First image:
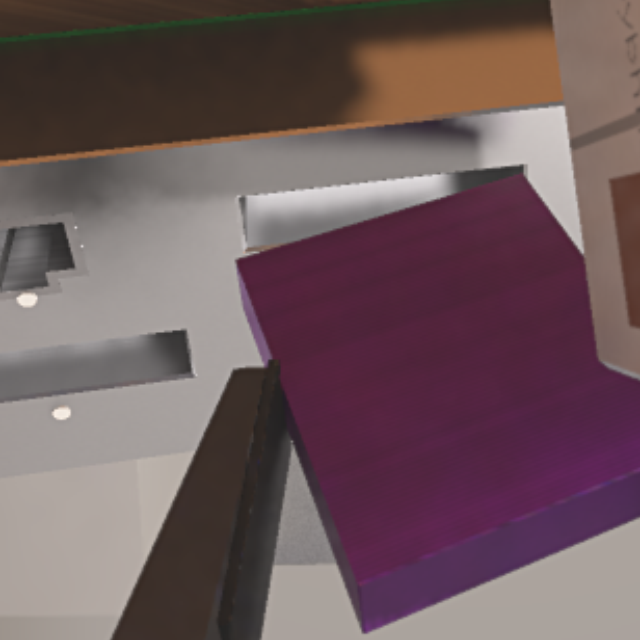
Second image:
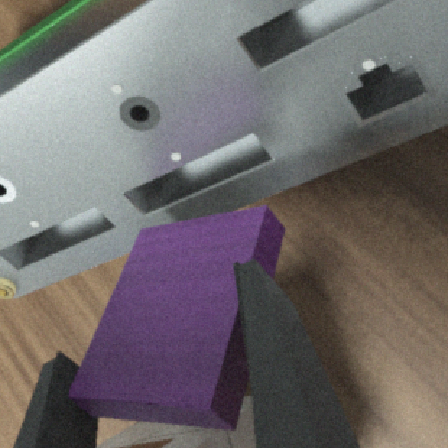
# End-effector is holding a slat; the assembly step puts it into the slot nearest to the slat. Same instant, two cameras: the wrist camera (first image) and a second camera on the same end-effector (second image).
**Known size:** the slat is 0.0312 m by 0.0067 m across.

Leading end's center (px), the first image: [386, 237]
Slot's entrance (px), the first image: [385, 208]
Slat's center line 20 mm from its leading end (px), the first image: [462, 378]
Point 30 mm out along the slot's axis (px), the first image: [417, 425]
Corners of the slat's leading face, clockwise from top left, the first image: [234, 258], [522, 172], [521, 219], [242, 306]
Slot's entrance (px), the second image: [195, 178]
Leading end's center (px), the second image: [208, 227]
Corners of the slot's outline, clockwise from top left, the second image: [124, 194], [253, 134], [272, 160], [145, 215]
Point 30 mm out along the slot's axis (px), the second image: [180, 297]
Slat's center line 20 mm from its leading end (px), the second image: [176, 318]
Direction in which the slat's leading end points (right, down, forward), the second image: [0.34, -0.69, 0.64]
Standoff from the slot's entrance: 10.2 mm
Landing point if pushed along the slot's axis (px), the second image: [211, 192]
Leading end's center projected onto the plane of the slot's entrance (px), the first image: [377, 174]
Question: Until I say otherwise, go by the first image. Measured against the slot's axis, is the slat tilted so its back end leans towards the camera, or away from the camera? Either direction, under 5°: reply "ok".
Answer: ok
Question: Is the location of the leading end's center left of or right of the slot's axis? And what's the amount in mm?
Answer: 0.4 mm left
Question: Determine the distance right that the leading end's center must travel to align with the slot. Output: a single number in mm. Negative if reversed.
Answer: 0.4
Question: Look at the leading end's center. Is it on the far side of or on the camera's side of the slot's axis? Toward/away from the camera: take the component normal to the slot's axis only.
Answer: Camera's side
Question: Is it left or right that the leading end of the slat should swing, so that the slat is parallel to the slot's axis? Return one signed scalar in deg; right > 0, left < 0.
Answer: 15
